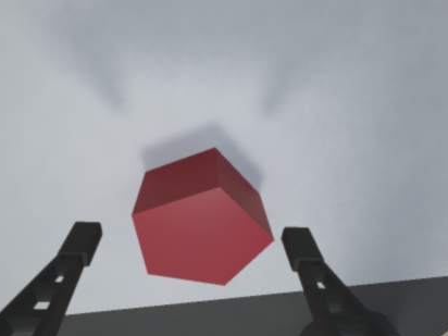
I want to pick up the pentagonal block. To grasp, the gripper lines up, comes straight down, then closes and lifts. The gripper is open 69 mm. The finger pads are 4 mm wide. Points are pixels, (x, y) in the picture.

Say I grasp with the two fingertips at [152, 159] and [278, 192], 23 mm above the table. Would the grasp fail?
Yes.
